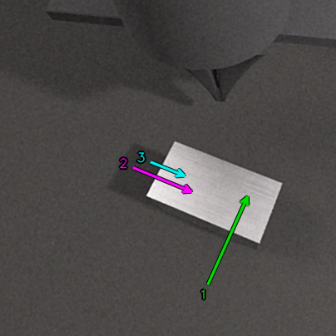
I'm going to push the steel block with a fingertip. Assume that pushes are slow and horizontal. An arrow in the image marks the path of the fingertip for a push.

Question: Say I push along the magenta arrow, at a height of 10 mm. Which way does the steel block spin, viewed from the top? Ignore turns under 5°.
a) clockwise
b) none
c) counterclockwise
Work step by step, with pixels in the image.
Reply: The push goes from (133, 167) to (190, 191).
In the image, it goes mostly right.
The center of mass is at (218, 198). Projected to the push's height, it's at (219, 203).
The push's line passes through the center of mass.
Pushing right, through the center of mass, slides it with almost no turn.
Answer: b
